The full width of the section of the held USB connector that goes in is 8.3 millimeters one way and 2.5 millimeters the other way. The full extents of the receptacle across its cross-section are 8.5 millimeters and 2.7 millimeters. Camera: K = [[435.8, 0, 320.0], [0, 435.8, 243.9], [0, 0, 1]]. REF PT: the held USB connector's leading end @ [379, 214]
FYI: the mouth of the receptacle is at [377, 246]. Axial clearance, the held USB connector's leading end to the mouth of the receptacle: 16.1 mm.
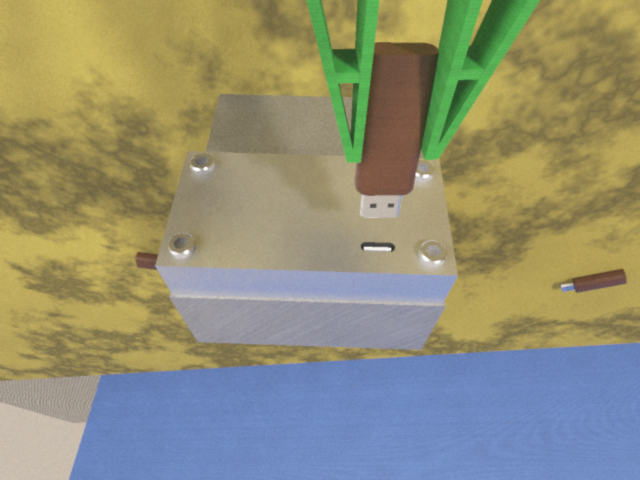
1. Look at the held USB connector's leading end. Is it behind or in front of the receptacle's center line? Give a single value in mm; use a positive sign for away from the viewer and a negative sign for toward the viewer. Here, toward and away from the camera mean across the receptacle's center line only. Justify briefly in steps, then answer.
Leading end at [379, 214], receptacle at [377, 246]
Gap along the axis ≈ 16.1 mm
Pushed straight in, it lands at [371, 255]
Its miss has a component of 9.3 px toward the viewer
Scale that way ≈ 3.43 px/mm
Offset = 9.3 / 3.43 = 2.7 mm
So: -2.7
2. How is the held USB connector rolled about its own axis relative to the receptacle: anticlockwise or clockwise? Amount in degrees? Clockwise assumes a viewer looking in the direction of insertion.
anticlockwise, 5 deg
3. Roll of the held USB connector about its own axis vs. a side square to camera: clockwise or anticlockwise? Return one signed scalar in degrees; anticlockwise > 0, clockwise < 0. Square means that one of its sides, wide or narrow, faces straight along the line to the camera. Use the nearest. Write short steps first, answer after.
Across its leading end, its midline runs from [360, 215] to [398, 214]
Square to the camera, that would run from [360, 212] to [398, 217]
So it's rolled about 14° anticlockwise
So: 14
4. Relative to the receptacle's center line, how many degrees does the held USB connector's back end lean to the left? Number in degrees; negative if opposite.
2
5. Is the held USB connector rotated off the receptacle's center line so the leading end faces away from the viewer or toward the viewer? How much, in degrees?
toward, 15 deg
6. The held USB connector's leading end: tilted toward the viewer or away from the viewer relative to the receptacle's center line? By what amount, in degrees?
toward, 15 deg
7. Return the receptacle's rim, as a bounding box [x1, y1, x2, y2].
[360, 241, 395, 251]
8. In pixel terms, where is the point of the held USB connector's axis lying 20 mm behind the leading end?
[391, 127]
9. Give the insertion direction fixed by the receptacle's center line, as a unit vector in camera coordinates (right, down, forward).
[-0.01, 0.55, 0.84]
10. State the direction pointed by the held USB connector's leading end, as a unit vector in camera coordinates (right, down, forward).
[-0.02, 0.75, 0.66]
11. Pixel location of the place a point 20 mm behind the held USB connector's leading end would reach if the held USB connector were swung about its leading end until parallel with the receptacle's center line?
[392, 144]
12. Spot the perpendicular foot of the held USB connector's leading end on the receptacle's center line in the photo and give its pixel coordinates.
[386, 206]
